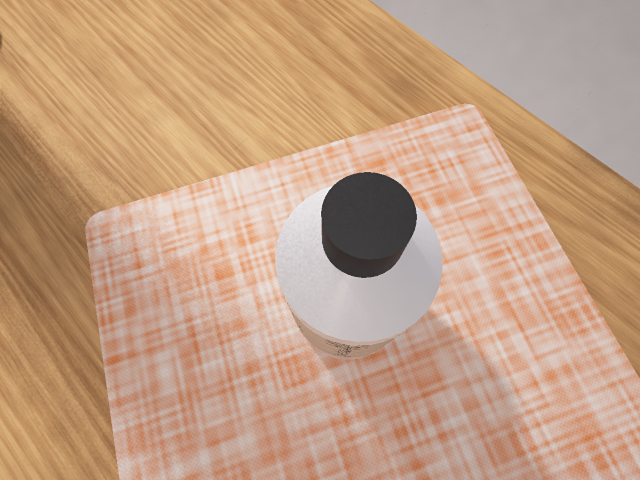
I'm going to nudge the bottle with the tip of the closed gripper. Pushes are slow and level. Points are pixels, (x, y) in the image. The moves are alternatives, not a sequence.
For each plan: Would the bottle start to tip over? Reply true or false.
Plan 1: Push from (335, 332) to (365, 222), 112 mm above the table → true
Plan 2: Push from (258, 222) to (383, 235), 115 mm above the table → true
